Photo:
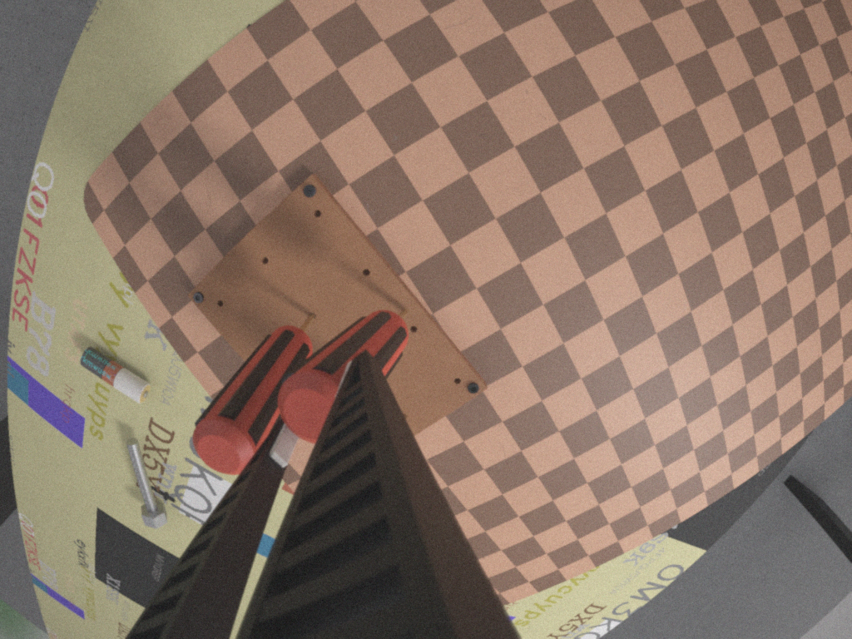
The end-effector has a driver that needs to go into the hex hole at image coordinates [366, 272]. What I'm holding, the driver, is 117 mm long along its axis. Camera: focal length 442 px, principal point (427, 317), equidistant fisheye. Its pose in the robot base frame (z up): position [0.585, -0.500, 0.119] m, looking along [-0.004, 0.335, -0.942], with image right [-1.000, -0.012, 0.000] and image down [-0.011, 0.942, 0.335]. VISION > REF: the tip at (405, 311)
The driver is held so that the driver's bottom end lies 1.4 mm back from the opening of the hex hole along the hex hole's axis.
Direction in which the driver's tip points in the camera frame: [0.15, -0.22, 0.97]
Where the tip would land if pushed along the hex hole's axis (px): (405, 310)
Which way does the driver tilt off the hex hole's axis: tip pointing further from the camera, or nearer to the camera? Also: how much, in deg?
Further, 4°
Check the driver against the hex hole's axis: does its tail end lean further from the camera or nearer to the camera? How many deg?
Nearer, 4°
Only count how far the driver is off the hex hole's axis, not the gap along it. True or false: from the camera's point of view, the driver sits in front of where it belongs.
False
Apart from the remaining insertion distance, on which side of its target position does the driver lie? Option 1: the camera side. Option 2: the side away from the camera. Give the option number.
2
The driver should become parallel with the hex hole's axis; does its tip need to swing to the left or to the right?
Left
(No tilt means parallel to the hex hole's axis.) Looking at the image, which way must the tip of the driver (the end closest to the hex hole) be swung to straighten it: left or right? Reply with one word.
left
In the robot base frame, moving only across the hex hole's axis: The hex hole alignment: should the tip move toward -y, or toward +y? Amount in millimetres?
-y, 19 mm
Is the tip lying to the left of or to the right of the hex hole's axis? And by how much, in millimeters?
Right, 23 mm
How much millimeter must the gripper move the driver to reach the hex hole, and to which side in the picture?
23 mm to the left
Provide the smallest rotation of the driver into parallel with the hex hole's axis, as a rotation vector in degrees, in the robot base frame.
[-7, -9, 0]
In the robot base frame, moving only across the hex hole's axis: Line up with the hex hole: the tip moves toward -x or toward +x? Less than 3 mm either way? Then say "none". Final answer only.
+x
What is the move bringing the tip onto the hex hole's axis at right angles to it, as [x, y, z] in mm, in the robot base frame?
[18.6, -18.9, 0.0]
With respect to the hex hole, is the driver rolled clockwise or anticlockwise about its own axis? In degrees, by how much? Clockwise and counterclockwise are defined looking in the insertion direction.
Hard to tell from this view: somewhere between 19° clockwise and 19° anticlockwise. A closer look or another angle would help.
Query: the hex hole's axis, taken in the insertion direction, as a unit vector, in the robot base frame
[0.00, 0.00, -1.00]
